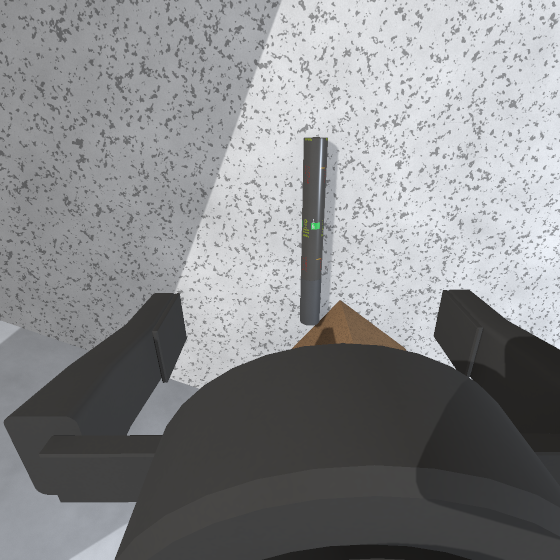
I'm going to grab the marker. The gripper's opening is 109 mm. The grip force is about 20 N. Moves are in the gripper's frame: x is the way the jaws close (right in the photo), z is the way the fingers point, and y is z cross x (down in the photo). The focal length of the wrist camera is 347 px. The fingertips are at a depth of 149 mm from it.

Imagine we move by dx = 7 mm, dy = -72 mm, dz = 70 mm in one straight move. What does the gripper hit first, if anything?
Nothing
